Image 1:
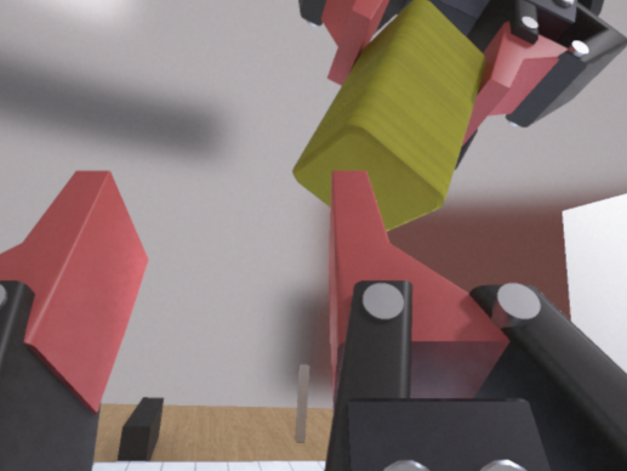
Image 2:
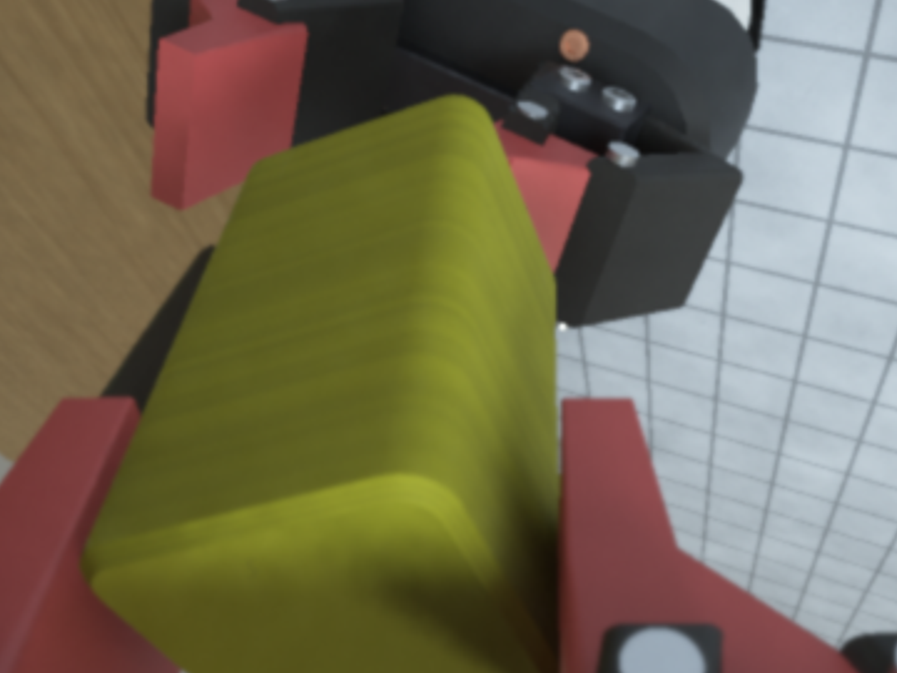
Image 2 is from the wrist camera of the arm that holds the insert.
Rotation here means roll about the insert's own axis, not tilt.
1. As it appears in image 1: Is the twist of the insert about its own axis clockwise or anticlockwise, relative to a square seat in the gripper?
clockwise
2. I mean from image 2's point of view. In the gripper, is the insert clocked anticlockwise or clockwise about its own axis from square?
anticlockwise
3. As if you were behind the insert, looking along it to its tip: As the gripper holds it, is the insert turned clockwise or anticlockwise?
anticlockwise
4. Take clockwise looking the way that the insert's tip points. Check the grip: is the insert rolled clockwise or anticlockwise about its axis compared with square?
anticlockwise
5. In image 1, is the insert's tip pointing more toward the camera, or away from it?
toward
